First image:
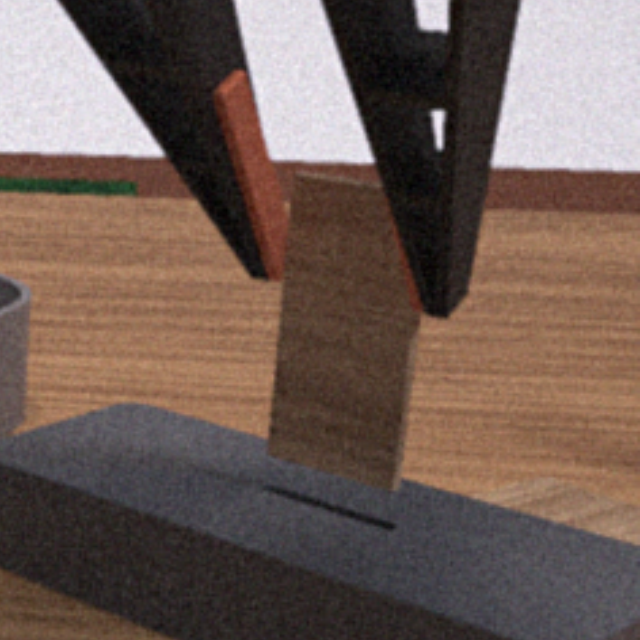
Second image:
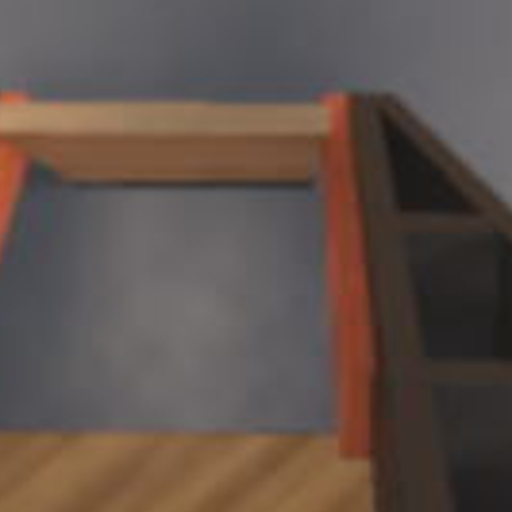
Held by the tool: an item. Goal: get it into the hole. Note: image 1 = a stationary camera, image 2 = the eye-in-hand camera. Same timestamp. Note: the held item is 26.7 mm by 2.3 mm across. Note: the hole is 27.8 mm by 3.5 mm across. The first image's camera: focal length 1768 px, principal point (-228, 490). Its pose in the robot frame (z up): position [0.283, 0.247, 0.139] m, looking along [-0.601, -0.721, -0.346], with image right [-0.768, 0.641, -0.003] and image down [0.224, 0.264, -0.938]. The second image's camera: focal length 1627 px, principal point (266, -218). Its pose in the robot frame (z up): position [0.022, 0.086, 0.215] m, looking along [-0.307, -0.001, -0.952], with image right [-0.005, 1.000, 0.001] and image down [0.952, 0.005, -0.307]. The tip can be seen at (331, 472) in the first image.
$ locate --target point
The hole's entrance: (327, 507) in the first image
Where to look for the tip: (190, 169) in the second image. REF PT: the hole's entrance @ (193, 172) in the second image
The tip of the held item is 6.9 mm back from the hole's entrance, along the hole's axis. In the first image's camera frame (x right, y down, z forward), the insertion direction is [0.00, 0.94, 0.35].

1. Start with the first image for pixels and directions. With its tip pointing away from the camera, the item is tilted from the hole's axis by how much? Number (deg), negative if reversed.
0
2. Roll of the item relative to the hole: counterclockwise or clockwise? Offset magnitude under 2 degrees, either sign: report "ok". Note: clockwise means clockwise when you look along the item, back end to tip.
ok
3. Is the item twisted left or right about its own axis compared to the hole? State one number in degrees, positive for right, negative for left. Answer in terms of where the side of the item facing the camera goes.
0
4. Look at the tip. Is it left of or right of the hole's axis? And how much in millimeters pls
left, 0.1 mm
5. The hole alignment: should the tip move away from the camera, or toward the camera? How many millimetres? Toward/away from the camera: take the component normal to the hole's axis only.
away, 0.2 mm
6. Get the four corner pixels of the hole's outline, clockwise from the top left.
(259, 489), (270, 485), (400, 525), (389, 530)
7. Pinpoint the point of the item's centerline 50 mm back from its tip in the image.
(360, 202)
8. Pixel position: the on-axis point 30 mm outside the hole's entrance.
(345, 350)
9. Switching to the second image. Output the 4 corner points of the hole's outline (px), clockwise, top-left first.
(72, 156), (313, 157), (314, 188), (71, 187)
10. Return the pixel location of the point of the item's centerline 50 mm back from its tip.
(163, 122)
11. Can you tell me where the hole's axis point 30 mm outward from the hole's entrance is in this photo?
(180, 146)
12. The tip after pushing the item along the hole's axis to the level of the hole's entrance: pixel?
(193, 174)
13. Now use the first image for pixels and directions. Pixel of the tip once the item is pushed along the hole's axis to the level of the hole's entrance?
(327, 507)
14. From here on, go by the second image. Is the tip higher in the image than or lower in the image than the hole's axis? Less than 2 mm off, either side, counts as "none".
none
